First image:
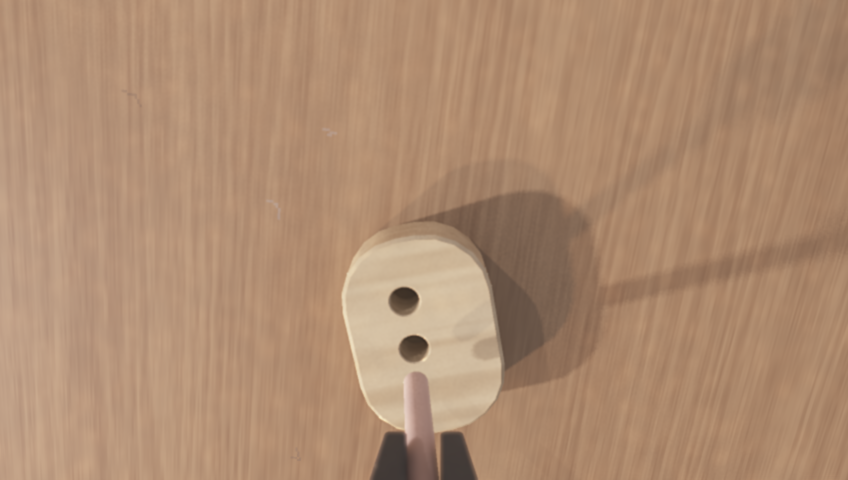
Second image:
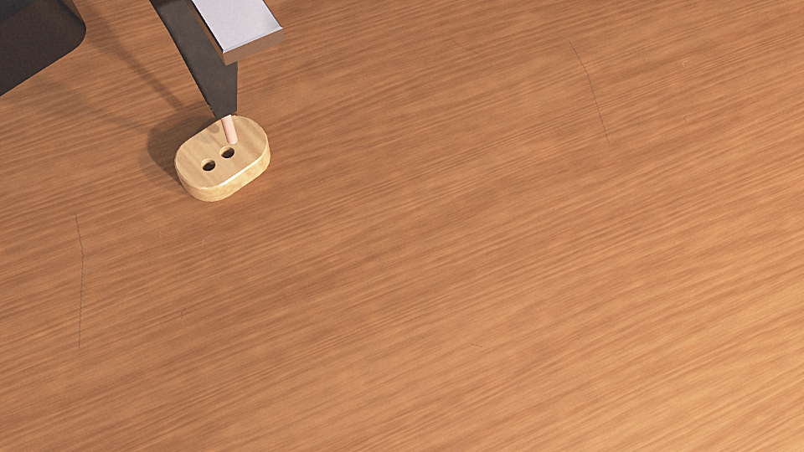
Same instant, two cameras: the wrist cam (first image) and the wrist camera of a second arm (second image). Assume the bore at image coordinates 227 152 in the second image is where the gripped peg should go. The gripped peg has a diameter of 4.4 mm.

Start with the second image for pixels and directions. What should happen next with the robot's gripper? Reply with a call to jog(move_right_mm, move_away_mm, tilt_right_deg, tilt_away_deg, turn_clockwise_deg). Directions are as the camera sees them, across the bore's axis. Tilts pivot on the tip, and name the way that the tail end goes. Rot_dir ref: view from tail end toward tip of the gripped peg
jog(-3.3, -1.1, 1, -3, 0)
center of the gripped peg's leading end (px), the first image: (415, 381)
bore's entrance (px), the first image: (414, 349)
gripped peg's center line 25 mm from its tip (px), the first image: (422, 468)
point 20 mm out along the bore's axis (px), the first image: (412, 405)
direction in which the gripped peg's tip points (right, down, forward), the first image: [-0.05, -0.26, 0.97]
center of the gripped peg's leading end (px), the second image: (232, 140)
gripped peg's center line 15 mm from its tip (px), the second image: (226, 118)
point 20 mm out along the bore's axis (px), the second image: (219, 125)
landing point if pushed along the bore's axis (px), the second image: (234, 148)
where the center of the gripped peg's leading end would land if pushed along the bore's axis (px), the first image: (416, 365)

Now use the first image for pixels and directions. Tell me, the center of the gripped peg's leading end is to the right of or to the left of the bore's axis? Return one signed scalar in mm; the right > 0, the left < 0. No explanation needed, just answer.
0.4
